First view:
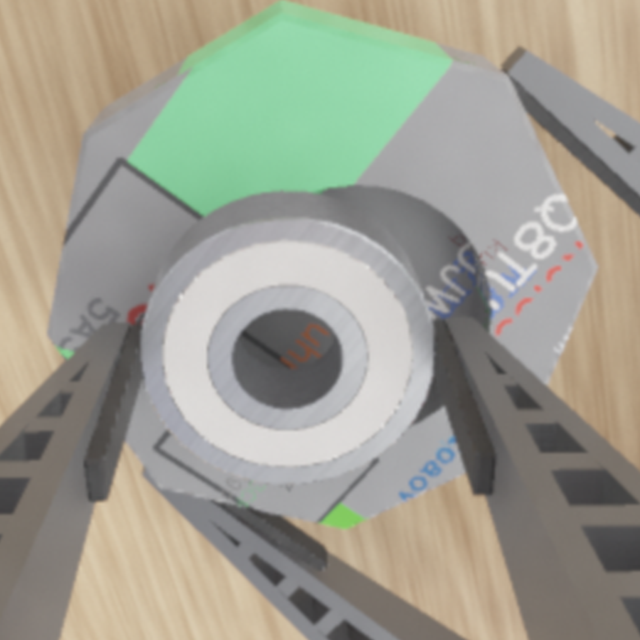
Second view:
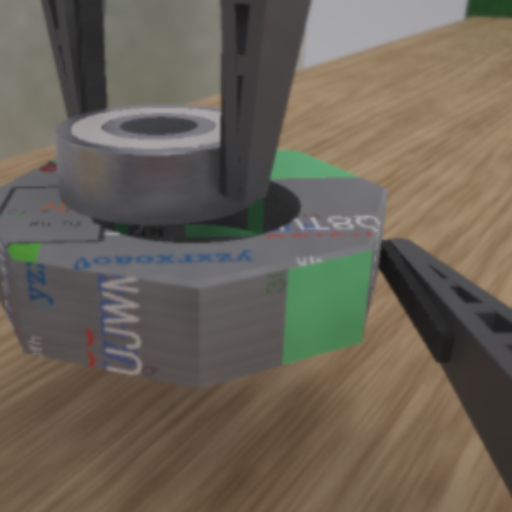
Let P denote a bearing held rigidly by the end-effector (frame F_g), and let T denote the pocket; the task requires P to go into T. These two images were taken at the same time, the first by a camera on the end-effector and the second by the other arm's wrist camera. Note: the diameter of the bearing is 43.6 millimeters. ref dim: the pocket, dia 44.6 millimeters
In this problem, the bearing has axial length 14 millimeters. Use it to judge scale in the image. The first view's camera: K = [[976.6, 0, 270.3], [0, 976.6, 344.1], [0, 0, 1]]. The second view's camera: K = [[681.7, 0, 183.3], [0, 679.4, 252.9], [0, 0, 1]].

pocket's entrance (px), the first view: [352, 320]
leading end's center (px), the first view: [286, 322]
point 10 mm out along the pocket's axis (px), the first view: [357, 346]
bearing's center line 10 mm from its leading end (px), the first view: [287, 348]
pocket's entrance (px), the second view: [192, 201]
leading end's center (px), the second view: [160, 188]
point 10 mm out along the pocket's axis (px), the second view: [192, 154]
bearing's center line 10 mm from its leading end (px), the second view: [159, 143]
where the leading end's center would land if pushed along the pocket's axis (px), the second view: [160, 189]
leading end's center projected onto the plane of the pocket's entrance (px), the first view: [286, 322]
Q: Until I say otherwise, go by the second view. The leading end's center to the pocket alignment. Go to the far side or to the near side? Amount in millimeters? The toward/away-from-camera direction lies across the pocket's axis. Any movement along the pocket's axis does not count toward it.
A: near side, 8 mm
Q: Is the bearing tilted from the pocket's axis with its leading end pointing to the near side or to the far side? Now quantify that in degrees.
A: 0 deg
